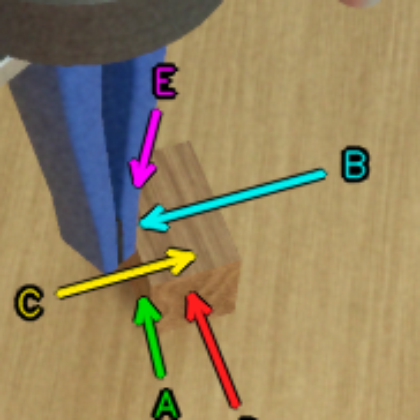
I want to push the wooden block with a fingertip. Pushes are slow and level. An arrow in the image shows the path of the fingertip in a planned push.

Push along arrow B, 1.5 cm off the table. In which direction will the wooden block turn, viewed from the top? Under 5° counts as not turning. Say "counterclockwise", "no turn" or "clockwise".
counterclockwise

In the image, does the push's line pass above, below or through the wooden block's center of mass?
Above it

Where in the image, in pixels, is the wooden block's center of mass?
(170, 239)

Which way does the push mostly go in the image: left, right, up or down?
left

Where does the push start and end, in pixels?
From (322, 173) to (144, 223)
